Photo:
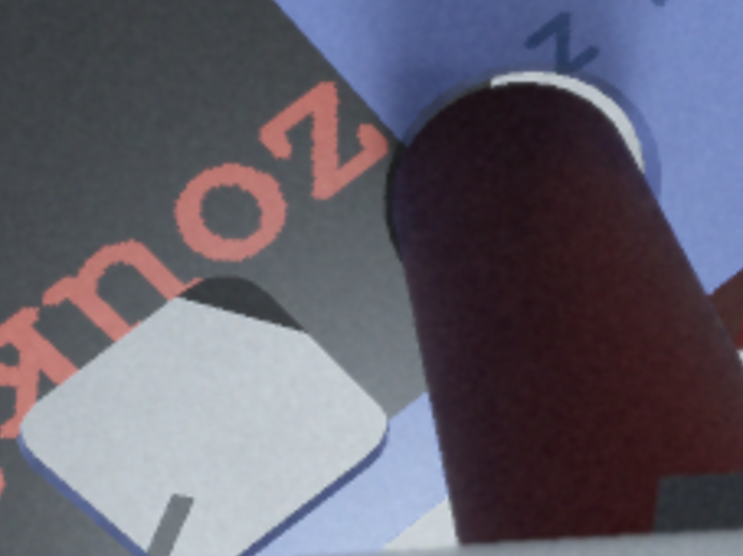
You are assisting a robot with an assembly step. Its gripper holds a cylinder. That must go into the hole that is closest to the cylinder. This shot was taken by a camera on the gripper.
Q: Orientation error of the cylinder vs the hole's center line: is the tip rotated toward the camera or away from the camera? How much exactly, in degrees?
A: 0°
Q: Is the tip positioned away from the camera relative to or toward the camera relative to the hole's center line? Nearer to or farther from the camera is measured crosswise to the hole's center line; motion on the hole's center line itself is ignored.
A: toward
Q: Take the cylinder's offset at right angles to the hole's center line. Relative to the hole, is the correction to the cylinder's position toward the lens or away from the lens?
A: Away from the lens
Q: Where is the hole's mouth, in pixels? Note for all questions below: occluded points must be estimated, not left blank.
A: [526, 192]
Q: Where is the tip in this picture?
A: [515, 194]
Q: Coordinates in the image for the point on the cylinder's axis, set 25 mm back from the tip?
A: [554, 302]
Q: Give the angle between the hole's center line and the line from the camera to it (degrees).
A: 27°
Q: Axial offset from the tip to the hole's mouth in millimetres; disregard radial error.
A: 2 mm
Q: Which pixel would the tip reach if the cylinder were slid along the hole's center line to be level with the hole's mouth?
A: [513, 187]
